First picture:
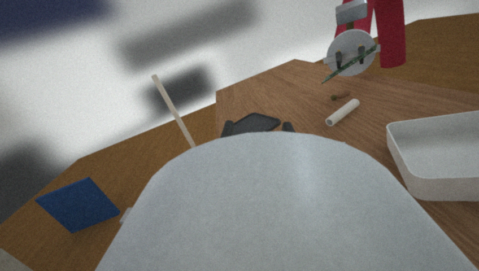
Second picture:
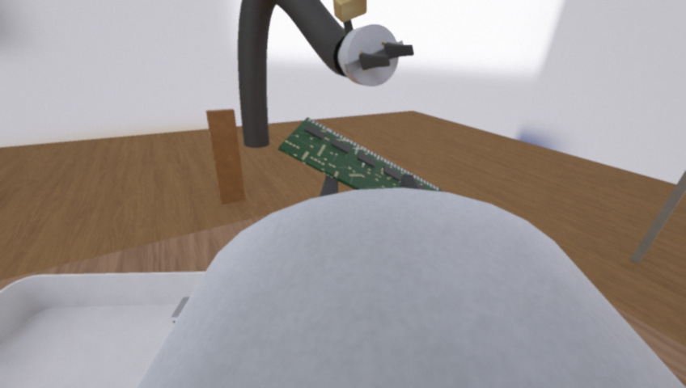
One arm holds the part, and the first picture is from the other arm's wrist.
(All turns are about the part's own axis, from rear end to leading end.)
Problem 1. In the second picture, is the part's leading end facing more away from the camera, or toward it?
away
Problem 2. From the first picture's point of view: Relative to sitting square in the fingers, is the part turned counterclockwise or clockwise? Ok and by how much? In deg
26.0 degrees counterclockwise
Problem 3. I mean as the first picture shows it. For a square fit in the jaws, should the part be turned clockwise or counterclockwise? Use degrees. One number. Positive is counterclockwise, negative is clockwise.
-26.0
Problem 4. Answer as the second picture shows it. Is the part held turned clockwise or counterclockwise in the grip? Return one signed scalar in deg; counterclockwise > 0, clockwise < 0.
-26.0
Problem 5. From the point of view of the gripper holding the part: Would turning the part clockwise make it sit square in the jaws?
no
